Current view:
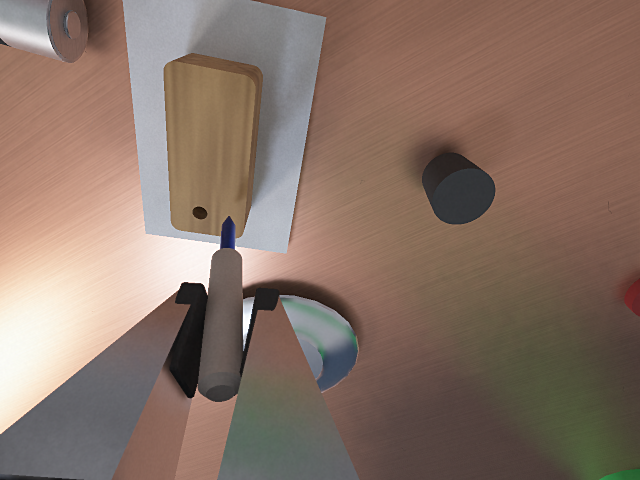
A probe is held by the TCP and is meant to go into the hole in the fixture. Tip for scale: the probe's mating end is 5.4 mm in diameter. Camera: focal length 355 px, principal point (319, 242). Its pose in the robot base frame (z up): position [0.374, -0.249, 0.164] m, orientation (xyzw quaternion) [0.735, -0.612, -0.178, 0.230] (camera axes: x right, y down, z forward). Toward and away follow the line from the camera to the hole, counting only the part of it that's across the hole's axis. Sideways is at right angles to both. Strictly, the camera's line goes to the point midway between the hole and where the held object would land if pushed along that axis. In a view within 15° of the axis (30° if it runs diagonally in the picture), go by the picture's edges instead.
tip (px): (229, 216)
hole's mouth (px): (199, 213)
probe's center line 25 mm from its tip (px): (227, 251)
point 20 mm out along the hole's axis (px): (186, 238)
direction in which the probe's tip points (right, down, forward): [-0.18, -0.56, 0.81]
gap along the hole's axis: 5 mm
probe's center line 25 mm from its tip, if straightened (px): (215, 251)
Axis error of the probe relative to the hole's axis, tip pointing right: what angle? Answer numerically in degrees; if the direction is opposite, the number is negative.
-9
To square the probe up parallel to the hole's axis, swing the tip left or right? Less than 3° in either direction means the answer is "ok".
right
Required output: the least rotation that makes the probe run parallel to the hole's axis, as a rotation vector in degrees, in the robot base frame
[-9, -1, 0]
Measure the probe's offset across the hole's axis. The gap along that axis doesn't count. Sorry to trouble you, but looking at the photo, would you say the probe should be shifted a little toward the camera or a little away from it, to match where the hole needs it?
away
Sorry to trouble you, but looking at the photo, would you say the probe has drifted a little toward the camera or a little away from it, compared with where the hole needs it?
toward
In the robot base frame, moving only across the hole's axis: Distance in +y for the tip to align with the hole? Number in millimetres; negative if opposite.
13
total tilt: 9°
